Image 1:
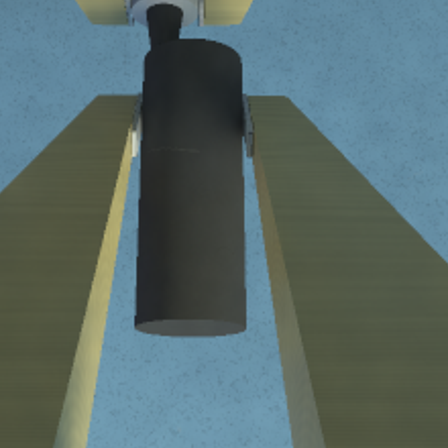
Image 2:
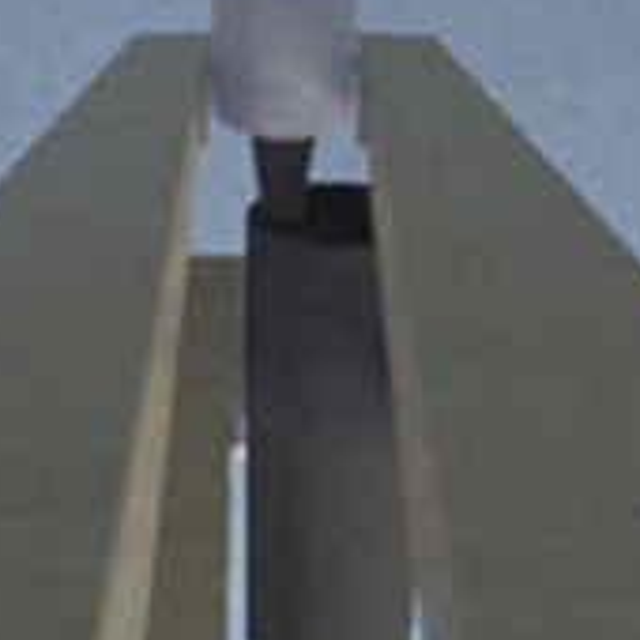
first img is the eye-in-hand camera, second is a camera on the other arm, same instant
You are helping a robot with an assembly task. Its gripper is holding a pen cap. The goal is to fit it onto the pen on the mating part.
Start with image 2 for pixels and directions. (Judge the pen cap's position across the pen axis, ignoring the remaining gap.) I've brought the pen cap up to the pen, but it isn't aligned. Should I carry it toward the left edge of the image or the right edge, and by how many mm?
The left edge, 5.8 mm
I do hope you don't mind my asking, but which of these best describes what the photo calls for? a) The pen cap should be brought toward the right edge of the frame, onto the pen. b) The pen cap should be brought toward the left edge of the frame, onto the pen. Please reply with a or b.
b
